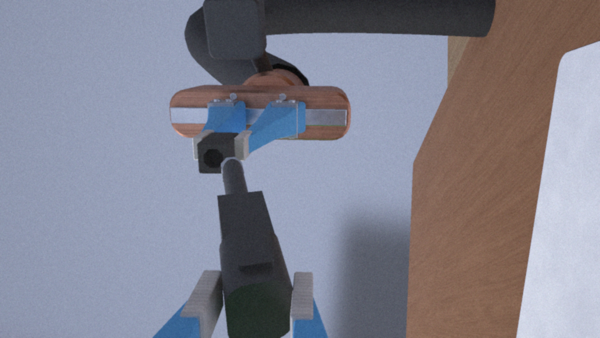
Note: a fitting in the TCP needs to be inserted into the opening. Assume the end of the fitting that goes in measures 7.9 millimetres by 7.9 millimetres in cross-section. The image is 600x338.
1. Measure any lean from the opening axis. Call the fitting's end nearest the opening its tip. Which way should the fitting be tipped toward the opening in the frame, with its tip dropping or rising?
dropping
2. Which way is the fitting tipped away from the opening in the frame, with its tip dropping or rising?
rising
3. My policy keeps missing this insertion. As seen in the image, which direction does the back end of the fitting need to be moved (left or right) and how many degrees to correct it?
Left, 16 degrees
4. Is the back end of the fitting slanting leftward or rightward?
It slants rightward.
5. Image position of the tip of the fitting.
x=231, y=165
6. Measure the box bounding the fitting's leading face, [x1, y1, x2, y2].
[221, 157, 241, 174]
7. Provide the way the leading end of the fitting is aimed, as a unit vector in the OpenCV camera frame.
[-0.24, -0.49, 0.83]
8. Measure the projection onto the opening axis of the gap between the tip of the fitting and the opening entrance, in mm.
13.1
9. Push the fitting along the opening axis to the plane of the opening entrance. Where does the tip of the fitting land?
x=237, y=157
